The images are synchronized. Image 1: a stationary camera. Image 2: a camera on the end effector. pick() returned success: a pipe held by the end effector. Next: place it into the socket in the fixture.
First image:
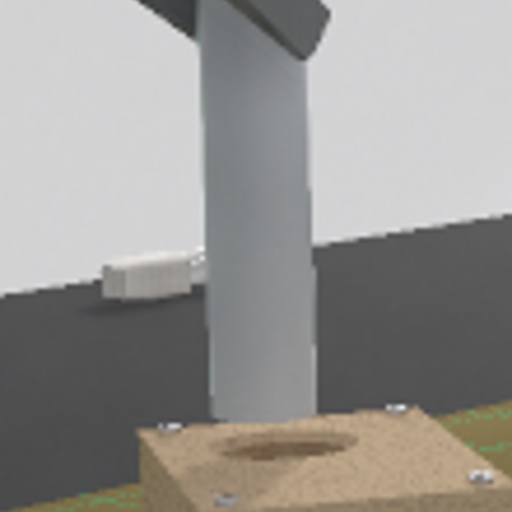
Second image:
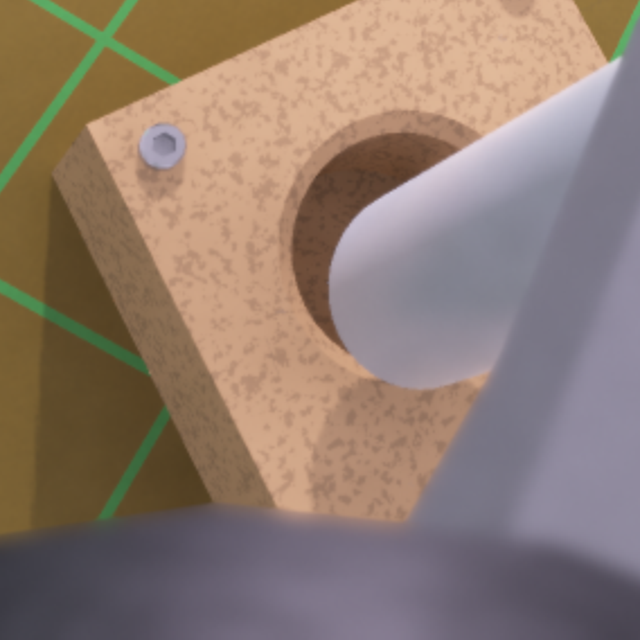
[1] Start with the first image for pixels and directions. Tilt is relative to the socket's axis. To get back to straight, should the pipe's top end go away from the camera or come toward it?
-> Away
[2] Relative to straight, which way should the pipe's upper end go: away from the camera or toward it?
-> Its upper end should go away from the camera.
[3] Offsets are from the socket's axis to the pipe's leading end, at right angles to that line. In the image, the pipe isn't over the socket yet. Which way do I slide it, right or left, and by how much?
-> Right, 3.4 mm
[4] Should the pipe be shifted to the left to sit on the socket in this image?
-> No
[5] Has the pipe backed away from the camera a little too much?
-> No
